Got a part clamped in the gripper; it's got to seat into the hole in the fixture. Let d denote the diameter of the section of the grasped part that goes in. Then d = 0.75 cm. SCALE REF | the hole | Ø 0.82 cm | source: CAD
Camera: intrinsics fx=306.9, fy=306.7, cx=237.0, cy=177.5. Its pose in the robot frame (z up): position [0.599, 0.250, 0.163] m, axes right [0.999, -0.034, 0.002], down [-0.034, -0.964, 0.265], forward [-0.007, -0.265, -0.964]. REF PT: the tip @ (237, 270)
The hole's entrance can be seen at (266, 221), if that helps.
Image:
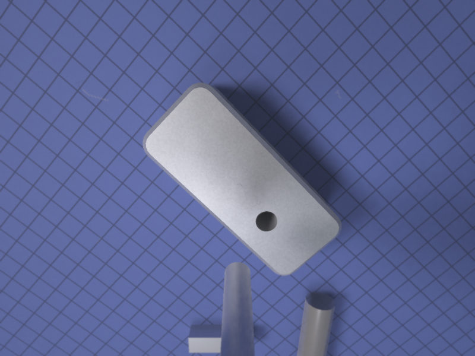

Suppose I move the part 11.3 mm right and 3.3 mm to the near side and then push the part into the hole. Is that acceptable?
Not yet. Tilt the part's rear end 8.3 degrees to the near side, pivoting on its tip. Then make that move, and slide it straight in.
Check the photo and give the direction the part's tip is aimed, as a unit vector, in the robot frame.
[0.01, 0.15, -0.99]
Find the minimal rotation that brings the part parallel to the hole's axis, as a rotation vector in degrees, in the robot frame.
[-8, 0, 0]
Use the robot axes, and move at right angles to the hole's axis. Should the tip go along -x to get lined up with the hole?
No
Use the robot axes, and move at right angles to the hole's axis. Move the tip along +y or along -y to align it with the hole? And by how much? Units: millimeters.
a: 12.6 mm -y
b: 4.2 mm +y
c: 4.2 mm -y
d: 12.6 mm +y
b
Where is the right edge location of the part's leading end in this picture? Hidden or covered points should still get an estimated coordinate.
(247, 269)
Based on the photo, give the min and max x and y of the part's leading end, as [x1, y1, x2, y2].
[227, 262, 247, 278]
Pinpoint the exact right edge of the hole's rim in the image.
(277, 220)
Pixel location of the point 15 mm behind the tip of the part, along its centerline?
(237, 310)
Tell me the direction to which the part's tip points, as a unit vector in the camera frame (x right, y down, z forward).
[0.00, -0.40, 0.92]
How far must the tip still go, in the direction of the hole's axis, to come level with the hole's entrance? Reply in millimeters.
25.7 mm
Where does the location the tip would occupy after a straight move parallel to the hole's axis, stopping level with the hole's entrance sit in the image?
(237, 232)
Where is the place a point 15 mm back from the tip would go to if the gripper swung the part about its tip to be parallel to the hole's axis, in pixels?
(237, 303)
